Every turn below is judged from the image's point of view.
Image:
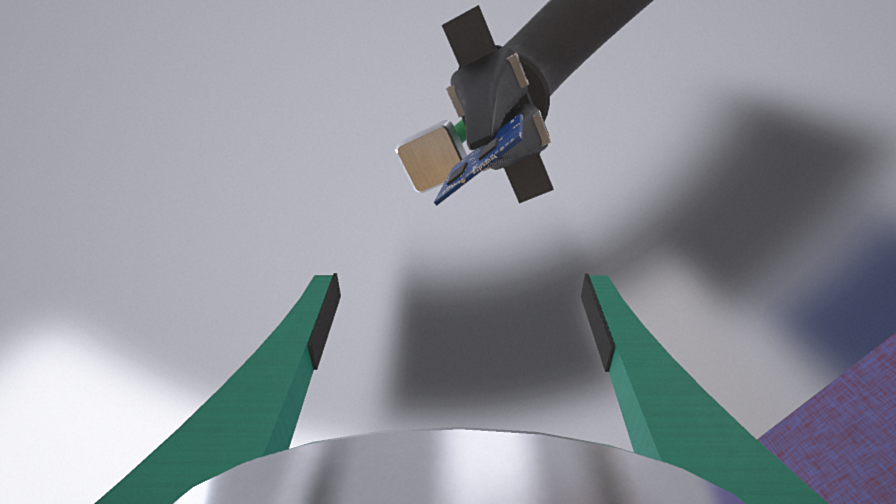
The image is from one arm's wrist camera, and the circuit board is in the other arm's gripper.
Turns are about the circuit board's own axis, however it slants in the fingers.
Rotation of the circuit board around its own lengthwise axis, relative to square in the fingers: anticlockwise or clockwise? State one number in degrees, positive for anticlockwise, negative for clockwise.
14
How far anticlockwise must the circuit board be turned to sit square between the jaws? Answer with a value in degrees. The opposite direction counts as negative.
-14
